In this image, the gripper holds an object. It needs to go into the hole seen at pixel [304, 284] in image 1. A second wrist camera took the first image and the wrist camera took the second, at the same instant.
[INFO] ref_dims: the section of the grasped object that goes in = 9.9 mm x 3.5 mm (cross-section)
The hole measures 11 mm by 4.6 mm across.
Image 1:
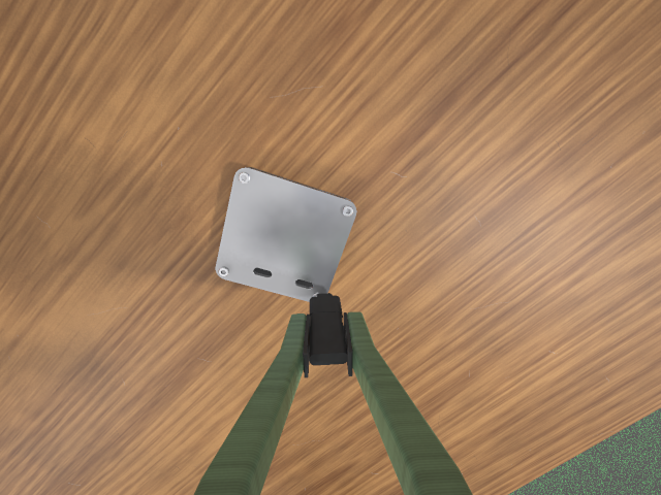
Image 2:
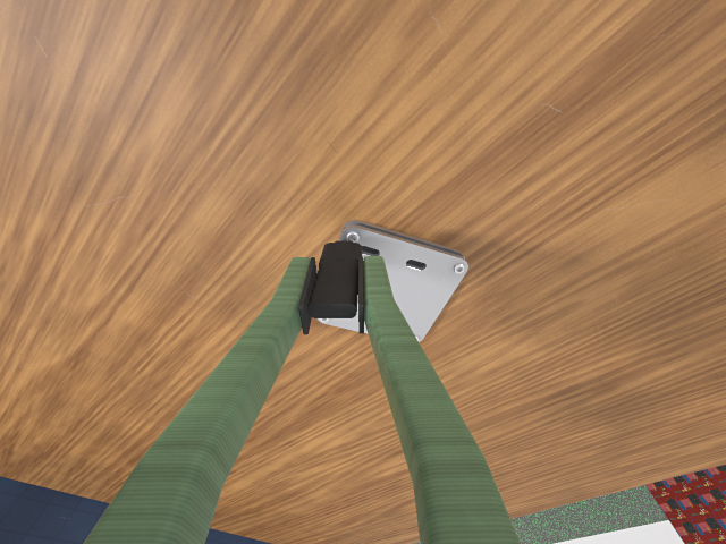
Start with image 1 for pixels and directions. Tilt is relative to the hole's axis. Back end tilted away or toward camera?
away

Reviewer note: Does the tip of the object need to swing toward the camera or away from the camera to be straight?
The tip needs to swing 3° away from the camera.

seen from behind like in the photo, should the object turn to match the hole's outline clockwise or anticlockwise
clockwise

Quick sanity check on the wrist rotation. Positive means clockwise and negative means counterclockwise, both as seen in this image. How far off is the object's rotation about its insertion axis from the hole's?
-19°

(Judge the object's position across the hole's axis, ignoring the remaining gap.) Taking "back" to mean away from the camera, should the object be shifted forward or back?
forward

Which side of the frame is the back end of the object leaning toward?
Right

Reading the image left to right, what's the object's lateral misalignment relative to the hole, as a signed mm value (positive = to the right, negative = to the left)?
+12.8 mm
